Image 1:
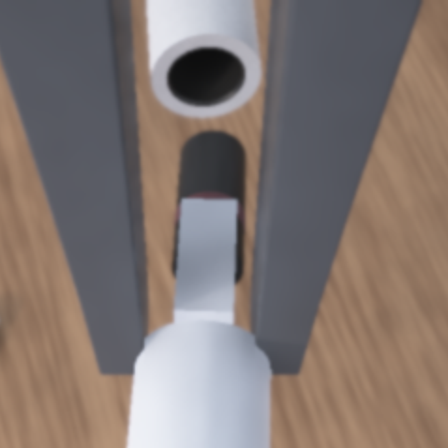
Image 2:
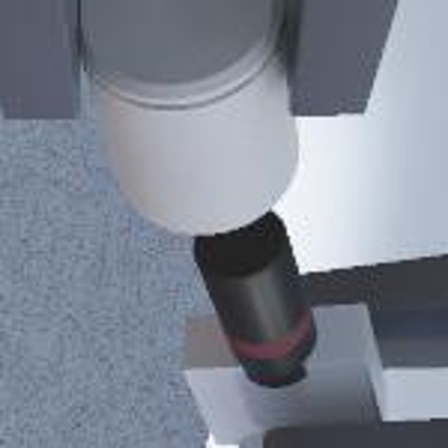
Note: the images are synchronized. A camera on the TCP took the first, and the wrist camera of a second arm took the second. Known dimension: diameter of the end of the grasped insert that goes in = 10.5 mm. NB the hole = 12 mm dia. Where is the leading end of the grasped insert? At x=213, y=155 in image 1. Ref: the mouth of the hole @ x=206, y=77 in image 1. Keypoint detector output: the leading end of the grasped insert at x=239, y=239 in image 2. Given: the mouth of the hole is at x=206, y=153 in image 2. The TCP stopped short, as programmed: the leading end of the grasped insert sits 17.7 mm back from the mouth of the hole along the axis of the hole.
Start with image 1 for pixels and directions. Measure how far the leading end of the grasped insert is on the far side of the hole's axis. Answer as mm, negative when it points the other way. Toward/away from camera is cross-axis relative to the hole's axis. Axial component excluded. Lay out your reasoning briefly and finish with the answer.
Image 1: tip at x=213, y=155, hole at x=206, y=77
Image 2: tip at x=239, y=239, hole at x=206, y=153
Let g be the gap along the axis, d the offset away from image 1's camera, and s the offset to the right in image 1
s ≈ 0.1 mm
In image 1 it looks 11.4 mm out along the axis: 0.71 g + 0.71 d = 11.4
In image 2 it looks 1.6 mm across the axis (right is positive): -0.96 d + 0.28 s = 1.6
Solving: g = 17.7 mm, d = -1.6 mm
=> -1.6

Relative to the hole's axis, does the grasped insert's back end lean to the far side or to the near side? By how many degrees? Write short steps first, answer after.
If it were straight, the grasped insert would be seen about 49° from end-on
It's seen about 43° from end-on
Its back end leans 49 - 43 = 6° to the near side, so its tip points to the far side
=> 6 deg to the near side

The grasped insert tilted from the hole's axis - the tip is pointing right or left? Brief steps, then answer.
Tip at x=213, y=155
50 mm back along its center line: x=199, y=425
If it were straight, that would be at x=237, y=444
The difference has a component of 35.3 px left
At about 7.51 px/mm, that's 35.3 / 7.51 = 4.7 mm
Its back end leans asin(4.7 / 50) = 5° that way, so its tip points right
=> Right
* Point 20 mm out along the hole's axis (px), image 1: x=214, y=173
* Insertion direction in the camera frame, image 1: [-0.05, -0.91, 0.41]
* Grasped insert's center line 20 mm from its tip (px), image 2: x=272, y=334
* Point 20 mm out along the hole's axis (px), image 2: x=226, y=250
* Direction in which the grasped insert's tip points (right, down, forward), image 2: [-0.25, -0.56, -0.79]
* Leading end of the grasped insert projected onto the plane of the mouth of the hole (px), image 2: x=222, y=152
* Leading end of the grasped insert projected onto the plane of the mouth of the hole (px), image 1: x=206, y=70

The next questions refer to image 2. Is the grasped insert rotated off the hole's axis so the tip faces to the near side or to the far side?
Far side

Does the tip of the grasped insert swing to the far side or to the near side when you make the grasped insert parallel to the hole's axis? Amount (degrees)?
7 deg to the near side

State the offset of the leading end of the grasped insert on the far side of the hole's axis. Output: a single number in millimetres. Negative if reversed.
-0.3

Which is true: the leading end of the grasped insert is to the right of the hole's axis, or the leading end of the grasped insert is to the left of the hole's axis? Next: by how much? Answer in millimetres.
1.6 mm right

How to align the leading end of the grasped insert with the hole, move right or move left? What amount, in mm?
1.6 mm left
